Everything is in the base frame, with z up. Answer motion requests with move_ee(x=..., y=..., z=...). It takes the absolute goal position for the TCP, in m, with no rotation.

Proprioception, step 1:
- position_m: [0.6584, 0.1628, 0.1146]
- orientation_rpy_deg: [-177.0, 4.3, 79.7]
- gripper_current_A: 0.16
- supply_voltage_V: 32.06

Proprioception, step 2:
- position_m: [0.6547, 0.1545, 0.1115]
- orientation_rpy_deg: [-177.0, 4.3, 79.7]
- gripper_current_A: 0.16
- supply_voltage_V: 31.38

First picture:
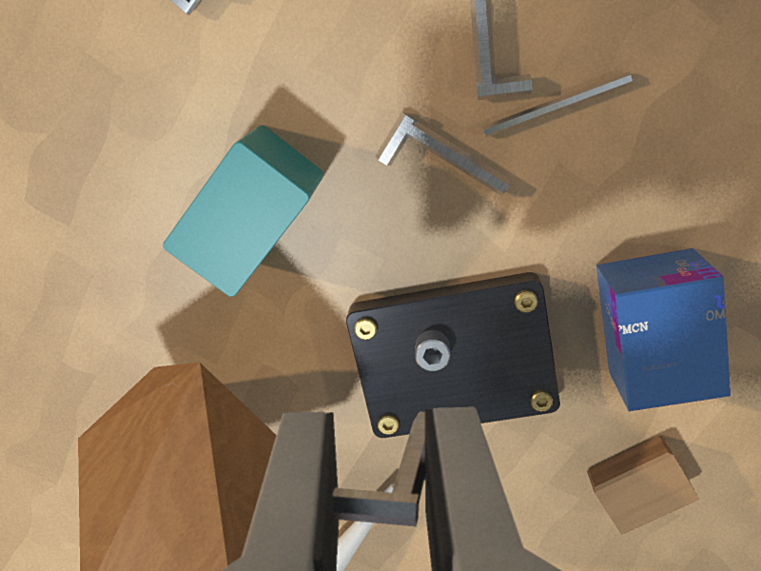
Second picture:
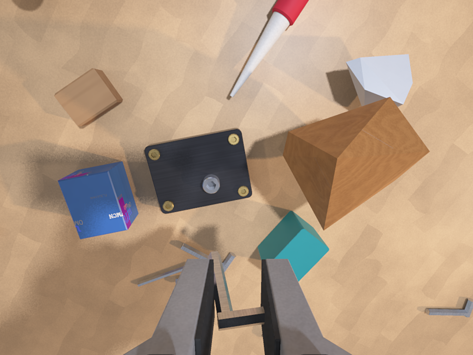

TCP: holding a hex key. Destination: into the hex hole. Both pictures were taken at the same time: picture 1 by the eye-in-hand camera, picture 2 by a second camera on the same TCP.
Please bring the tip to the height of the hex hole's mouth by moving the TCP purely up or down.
move_ee(x=0.6547, y=0.1545, z=0.0542)
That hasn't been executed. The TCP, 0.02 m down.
move_ee(x=0.6547, y=0.1545, z=0.0915)
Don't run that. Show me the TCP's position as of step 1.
[0.6584, 0.1628, 0.1146]
